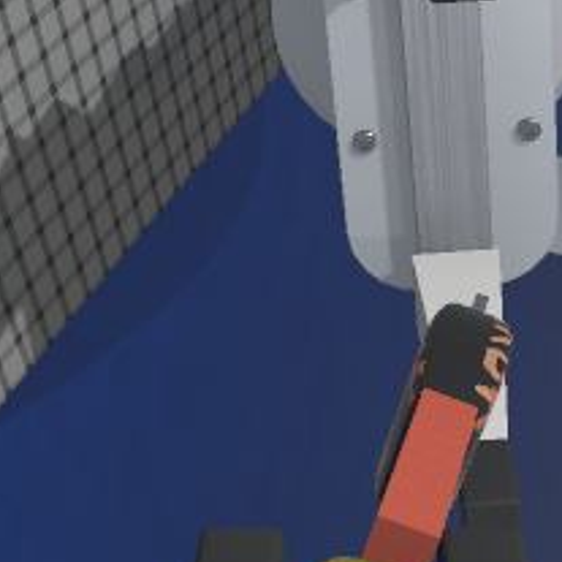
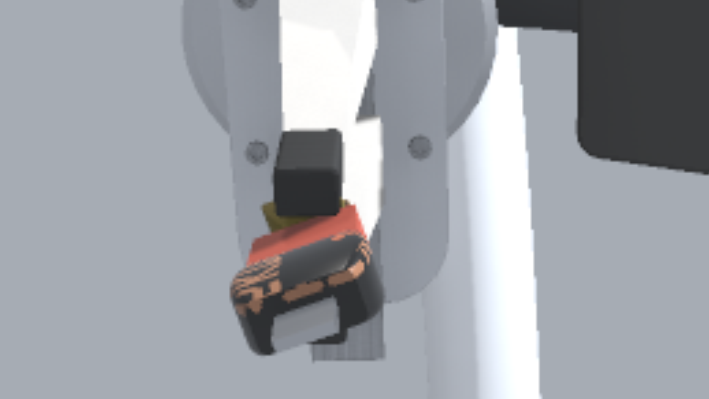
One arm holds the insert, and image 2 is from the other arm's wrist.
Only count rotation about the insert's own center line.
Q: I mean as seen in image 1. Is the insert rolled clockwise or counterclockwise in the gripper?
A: clockwise
